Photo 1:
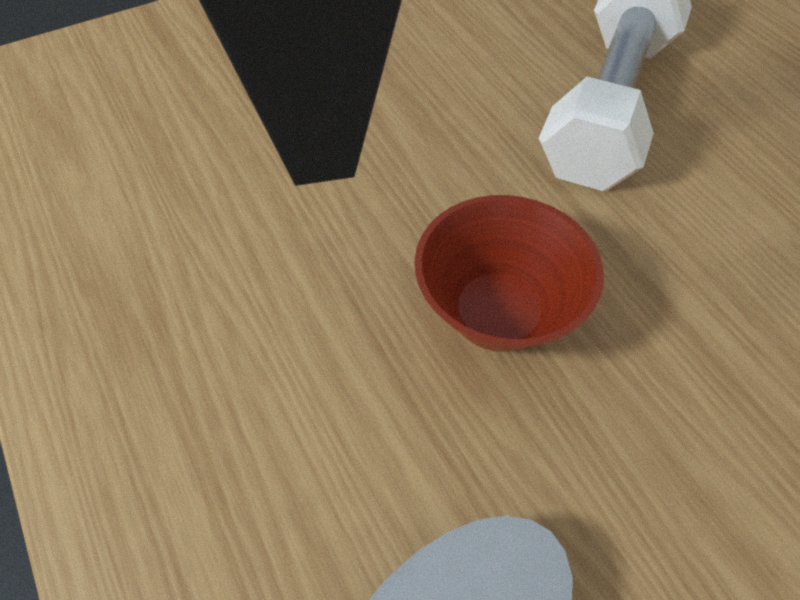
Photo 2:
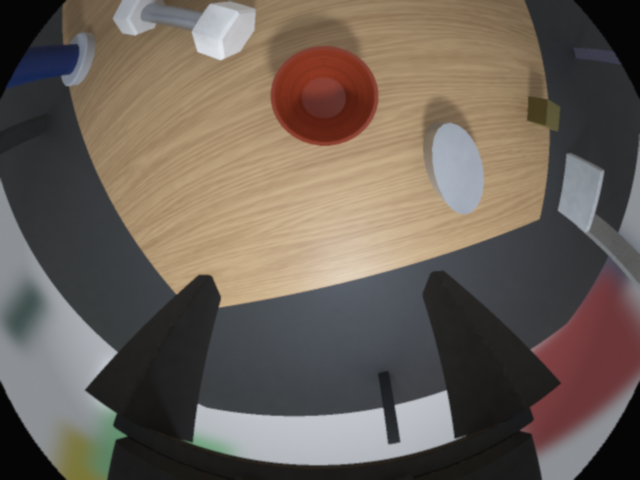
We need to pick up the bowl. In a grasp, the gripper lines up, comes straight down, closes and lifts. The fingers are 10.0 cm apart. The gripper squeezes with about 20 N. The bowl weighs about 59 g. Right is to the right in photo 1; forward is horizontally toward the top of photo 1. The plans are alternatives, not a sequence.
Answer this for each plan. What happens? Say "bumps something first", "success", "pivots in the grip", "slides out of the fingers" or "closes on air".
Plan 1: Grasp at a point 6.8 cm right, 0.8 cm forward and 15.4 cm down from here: success
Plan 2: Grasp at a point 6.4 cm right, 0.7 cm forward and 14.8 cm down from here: success
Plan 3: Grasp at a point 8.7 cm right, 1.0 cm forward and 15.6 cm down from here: success
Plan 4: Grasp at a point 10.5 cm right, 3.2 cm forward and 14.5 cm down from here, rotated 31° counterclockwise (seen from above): success
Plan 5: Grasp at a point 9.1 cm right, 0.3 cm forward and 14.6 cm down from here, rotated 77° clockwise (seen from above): success
